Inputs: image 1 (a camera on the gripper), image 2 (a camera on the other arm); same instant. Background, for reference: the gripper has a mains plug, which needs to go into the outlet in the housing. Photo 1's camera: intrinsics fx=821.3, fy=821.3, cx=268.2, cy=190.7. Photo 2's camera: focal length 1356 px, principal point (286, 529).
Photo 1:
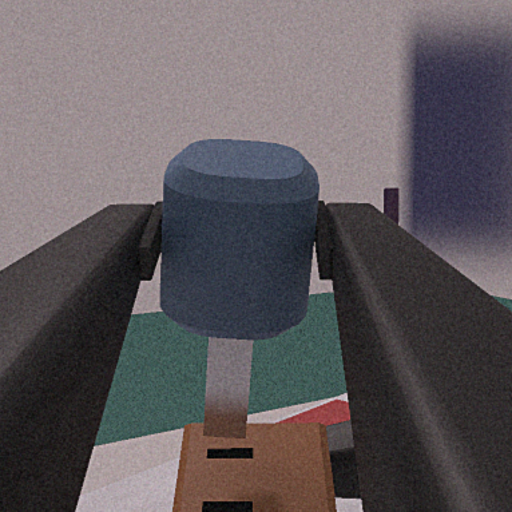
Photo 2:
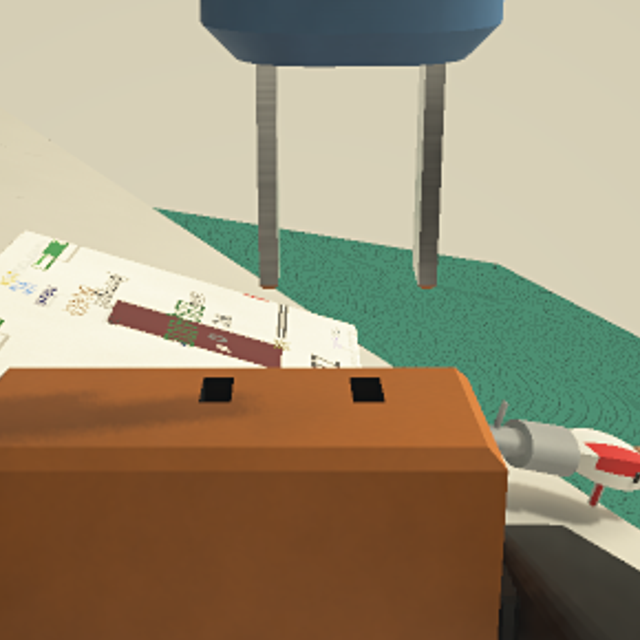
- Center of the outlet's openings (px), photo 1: (228, 479)
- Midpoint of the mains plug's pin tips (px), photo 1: (226, 410)
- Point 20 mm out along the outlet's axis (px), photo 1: (227, 366)
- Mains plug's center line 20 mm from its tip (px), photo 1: (234, 296)
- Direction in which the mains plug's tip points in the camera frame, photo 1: [-0.07, 0.94, 0.34]
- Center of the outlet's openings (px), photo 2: (291, 389)
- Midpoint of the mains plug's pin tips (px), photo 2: (346, 279)
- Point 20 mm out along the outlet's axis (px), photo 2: (292, 145)
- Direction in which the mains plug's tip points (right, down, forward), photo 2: [0.01, 0.90, 0.45]
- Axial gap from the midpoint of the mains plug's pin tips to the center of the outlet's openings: 9 mm
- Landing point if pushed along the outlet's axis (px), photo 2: (345, 388)
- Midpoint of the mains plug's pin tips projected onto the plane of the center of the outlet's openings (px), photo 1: (227, 460)
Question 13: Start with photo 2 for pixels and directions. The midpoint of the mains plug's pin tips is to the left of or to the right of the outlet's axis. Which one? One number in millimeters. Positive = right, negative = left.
+5
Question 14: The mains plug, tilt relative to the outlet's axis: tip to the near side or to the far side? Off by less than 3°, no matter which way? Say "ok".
Far side
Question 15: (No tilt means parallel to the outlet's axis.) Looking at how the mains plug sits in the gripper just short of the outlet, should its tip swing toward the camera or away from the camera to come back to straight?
Its tip should swing 4.1° toward the camera.
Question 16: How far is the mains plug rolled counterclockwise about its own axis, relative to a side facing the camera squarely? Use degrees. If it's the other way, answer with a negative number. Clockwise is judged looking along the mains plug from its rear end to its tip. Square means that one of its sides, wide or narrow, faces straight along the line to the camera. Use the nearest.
+1.6
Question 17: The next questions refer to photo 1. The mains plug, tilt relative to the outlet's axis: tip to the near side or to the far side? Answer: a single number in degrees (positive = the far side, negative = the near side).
+0.6
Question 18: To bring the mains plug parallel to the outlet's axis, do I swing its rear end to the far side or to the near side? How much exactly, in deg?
0.6° to the far side
